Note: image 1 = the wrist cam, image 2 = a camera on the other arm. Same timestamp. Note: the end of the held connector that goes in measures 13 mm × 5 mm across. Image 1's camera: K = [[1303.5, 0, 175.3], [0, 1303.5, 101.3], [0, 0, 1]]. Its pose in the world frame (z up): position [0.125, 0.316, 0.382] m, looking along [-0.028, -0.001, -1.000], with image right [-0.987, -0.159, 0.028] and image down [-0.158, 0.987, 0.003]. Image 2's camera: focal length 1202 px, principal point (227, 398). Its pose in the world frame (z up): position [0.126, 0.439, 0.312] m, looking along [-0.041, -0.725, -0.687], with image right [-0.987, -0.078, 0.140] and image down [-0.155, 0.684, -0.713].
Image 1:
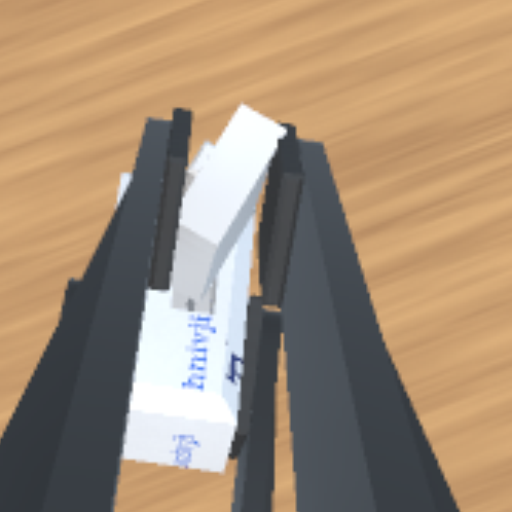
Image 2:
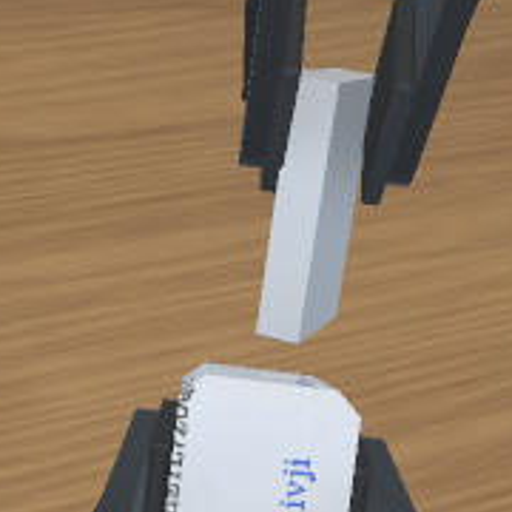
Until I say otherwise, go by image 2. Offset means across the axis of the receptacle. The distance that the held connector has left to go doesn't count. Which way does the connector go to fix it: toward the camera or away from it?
Away from the camera, 1.2 mm.

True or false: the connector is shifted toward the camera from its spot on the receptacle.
True
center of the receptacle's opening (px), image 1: (197, 265)
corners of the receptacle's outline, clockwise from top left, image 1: (182, 218), (223, 224), (213, 314), (170, 308)
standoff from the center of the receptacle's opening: 5.9 mm
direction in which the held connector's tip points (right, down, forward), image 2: [-0.13, 0.92, 0.36]
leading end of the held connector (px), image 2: (296, 327)

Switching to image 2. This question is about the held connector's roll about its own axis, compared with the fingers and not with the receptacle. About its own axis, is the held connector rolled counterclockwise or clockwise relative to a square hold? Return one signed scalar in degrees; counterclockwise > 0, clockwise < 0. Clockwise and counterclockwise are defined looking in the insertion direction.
-23
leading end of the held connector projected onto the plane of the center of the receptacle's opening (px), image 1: (203, 275)
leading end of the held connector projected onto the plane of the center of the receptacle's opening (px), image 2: (290, 378)
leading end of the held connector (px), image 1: (208, 249)

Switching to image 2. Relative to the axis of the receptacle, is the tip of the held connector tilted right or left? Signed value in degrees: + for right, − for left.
-1
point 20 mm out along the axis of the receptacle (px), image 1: (215, 171)
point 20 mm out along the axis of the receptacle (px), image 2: (304, 204)

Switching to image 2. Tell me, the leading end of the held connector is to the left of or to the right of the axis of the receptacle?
right

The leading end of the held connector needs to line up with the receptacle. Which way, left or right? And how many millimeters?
0.9 mm left
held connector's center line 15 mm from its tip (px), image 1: (218, 212)

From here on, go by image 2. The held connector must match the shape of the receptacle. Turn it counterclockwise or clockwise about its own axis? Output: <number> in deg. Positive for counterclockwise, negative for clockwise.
23

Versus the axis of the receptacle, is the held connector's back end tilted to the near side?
yes

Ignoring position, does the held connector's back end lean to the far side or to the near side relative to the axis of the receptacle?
near side
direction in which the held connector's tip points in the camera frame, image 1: [-0.05, 0.38, 0.92]
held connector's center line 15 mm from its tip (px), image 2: (317, 199)
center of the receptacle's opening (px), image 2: (282, 376)
